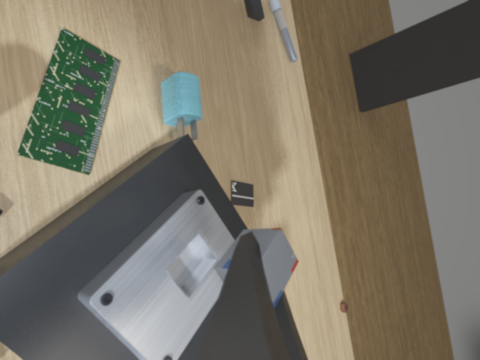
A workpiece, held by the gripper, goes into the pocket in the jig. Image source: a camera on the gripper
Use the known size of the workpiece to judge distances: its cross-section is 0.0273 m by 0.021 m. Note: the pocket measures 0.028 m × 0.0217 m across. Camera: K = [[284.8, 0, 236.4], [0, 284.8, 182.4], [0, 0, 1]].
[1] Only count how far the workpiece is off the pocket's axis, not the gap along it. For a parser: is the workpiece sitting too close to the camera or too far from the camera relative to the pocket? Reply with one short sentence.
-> It is too far from the camera.
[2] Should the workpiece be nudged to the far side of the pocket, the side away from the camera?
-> No
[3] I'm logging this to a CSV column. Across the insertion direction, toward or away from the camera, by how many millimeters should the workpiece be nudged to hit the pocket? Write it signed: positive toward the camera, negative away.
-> 2.0
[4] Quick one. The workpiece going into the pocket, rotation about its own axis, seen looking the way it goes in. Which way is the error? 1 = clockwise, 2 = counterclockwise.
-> 1
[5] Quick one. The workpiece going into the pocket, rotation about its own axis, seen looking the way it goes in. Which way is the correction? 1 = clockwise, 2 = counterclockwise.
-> 2
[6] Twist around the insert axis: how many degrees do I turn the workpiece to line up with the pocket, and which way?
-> 3°, counterclockwise
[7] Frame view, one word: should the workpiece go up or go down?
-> down
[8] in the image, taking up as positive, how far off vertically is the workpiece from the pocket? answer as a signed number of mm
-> +2.7 mm
